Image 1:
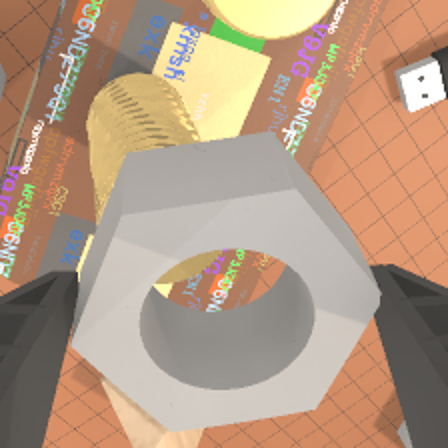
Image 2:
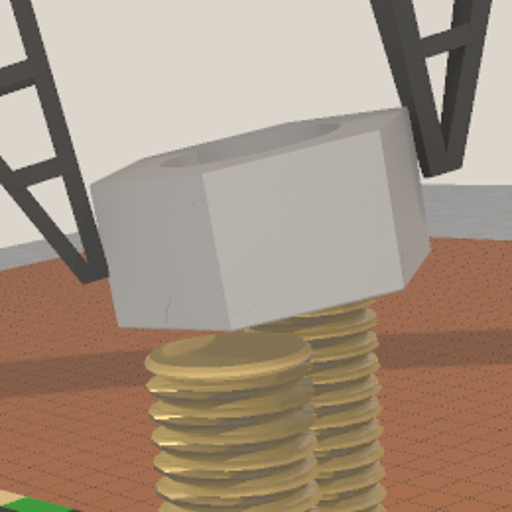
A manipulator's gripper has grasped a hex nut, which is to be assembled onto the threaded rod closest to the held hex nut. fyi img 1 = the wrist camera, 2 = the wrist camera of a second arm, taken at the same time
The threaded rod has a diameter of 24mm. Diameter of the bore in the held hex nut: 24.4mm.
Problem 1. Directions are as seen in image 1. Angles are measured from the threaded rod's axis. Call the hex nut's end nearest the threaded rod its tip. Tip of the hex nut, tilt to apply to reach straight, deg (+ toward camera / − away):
2°
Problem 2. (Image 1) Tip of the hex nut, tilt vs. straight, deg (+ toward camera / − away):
-2°
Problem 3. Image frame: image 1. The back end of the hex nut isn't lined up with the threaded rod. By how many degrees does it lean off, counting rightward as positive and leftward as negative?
-6°
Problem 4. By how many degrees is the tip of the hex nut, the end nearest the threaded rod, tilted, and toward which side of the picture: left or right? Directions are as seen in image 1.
6° to the right
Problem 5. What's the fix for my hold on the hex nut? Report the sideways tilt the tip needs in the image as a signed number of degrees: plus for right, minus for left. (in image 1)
-6°
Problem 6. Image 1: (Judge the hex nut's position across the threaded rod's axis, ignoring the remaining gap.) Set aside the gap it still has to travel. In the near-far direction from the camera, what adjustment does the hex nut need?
Move it nearer the camera.
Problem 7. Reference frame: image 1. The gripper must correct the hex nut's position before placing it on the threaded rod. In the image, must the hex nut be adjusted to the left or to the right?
To the left
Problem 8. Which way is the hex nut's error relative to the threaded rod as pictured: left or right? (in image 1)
Right
